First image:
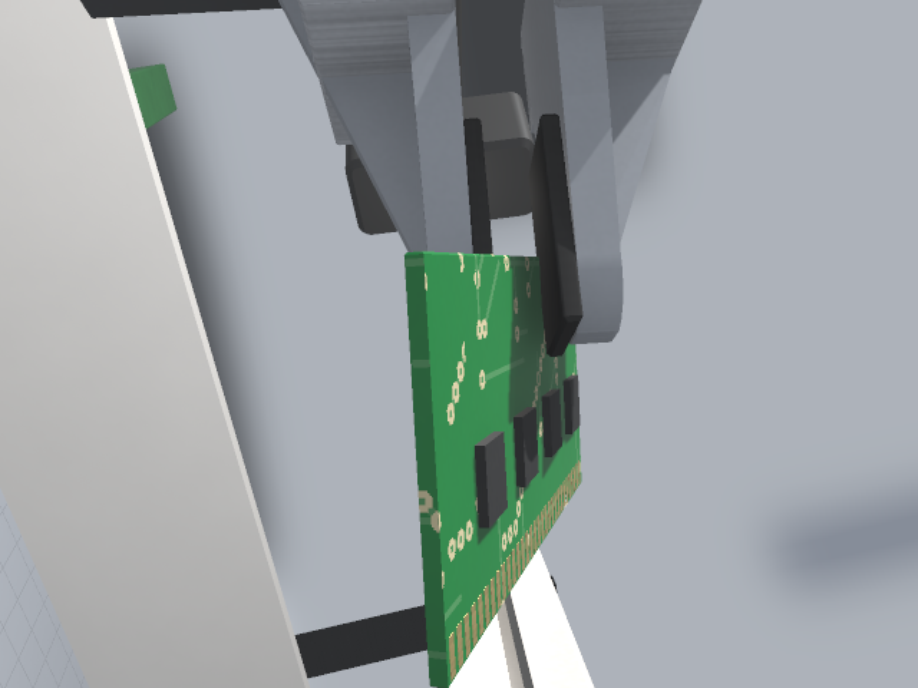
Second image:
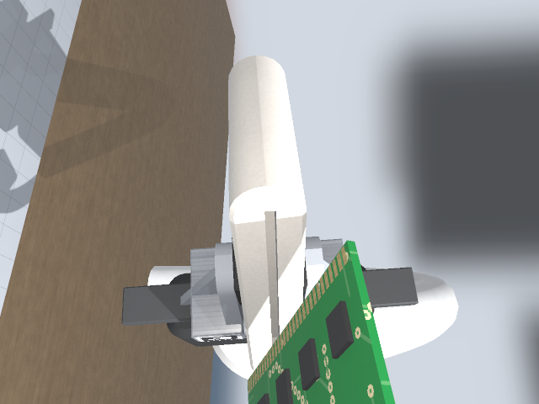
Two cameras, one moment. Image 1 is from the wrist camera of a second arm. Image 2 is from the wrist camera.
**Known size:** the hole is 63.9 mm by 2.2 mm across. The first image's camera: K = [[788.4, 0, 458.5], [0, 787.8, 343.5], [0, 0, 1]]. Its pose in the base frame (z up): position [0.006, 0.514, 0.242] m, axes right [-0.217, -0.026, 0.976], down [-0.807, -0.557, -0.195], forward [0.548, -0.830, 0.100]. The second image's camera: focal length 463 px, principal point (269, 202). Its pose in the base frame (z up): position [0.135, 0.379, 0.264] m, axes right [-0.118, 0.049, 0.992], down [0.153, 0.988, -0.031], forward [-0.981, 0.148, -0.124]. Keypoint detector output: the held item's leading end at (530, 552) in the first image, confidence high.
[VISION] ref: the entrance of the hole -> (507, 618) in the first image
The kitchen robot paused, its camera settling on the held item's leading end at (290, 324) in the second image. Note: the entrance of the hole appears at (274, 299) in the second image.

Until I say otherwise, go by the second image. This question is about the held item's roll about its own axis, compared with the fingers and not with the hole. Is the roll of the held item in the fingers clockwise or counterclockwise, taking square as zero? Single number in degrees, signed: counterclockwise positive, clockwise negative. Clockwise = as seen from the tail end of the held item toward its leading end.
-20
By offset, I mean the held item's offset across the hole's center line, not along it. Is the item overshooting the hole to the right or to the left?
right
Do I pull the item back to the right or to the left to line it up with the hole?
left
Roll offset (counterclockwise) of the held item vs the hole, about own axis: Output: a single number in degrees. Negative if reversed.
-20
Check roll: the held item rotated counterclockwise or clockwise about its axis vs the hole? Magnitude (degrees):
clockwise, 20°
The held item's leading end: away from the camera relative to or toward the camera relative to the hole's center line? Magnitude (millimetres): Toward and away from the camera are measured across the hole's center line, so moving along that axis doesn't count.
toward, 0.8 mm
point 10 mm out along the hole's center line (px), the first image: (502, 535)
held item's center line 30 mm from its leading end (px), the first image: (517, 297)
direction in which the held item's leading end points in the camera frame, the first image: [0.05, 1.00, 0.08]
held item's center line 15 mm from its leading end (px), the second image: (297, 390)
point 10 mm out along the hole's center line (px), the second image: (277, 337)
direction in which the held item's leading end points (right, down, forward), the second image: [-0.07, -0.73, 0.68]
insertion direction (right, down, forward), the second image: [-0.06, -0.73, 0.68]
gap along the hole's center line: 7.4 mm
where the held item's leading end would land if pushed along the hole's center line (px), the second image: (287, 296)
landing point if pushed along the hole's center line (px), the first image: (533, 613)
